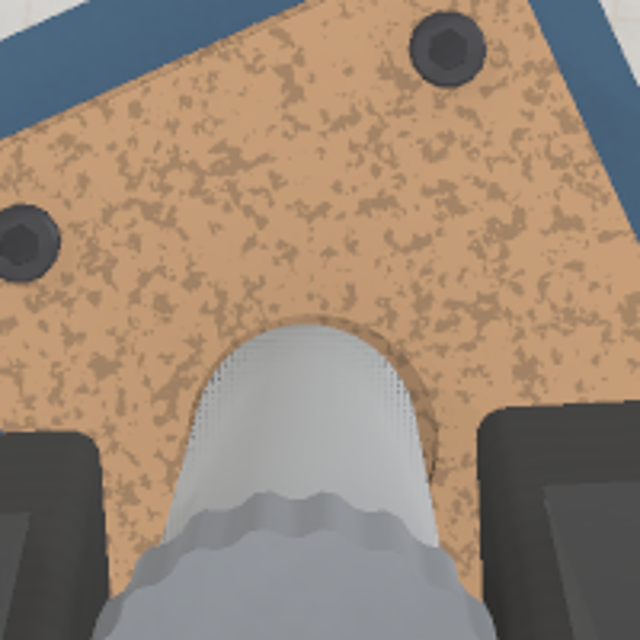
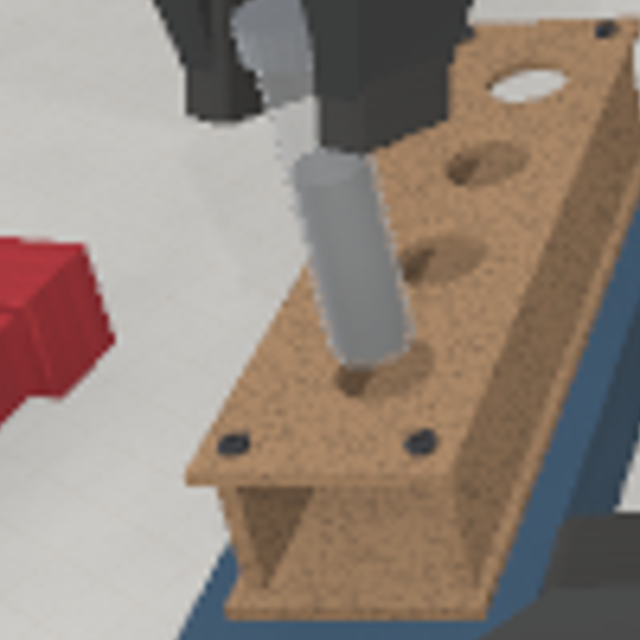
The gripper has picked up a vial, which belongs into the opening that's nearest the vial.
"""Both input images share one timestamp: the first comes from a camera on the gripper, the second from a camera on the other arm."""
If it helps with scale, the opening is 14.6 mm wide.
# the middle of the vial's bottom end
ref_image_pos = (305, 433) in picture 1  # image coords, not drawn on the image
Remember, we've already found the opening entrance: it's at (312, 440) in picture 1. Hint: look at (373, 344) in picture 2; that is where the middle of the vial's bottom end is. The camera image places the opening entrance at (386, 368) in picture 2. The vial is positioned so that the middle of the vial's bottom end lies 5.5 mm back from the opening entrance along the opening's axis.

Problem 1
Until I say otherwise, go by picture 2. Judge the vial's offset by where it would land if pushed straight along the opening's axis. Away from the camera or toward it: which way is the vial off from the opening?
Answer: toward
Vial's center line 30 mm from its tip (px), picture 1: (300, 571)
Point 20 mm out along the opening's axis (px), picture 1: (310, 522)
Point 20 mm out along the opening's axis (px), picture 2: (358, 254)
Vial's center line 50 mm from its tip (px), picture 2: (297, 41)
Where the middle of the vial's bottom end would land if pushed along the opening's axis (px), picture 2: (381, 375)
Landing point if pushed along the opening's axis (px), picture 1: (306, 414)
